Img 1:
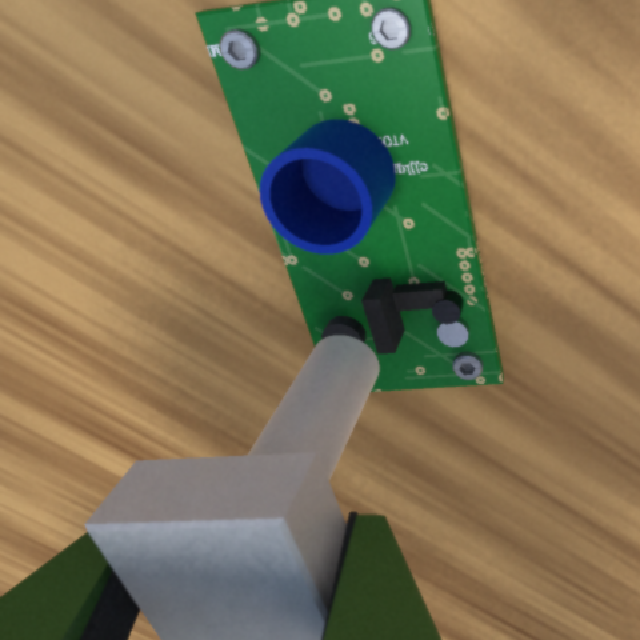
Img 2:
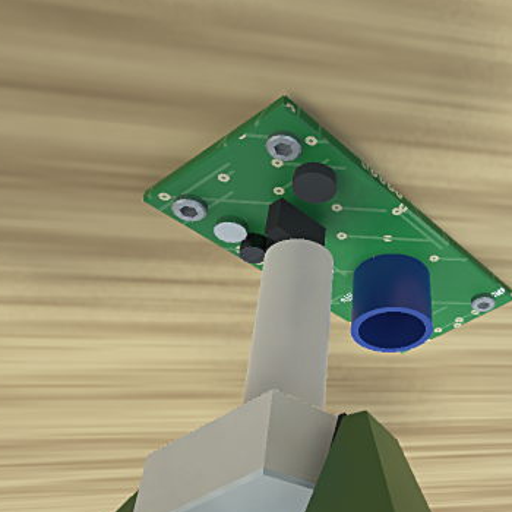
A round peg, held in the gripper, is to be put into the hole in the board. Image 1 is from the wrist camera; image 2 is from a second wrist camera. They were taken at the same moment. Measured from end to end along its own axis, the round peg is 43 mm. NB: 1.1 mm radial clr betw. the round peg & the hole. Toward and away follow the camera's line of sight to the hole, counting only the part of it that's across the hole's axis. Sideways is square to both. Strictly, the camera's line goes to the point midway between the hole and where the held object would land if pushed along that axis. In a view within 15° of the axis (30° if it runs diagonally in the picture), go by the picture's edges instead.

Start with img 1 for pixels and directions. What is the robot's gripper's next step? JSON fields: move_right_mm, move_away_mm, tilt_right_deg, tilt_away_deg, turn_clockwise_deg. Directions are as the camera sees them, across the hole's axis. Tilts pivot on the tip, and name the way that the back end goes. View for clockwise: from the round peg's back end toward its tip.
{"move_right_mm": -16.3, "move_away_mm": -21.9, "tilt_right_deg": 1, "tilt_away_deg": 0, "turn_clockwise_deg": 0}
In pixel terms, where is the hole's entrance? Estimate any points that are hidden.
[316, 203]
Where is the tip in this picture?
[346, 361]
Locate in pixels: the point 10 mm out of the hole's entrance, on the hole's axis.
[289, 234]
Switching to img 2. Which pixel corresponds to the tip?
[299, 258]
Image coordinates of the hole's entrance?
[392, 330]
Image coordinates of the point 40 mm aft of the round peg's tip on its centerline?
[274, 498]
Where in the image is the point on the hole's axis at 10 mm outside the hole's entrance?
[392, 375]
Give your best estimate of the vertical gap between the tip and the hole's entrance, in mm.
0.2 mm
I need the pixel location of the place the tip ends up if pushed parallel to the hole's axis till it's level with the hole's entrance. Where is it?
[299, 257]
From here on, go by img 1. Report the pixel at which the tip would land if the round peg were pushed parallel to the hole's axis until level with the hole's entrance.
[347, 360]
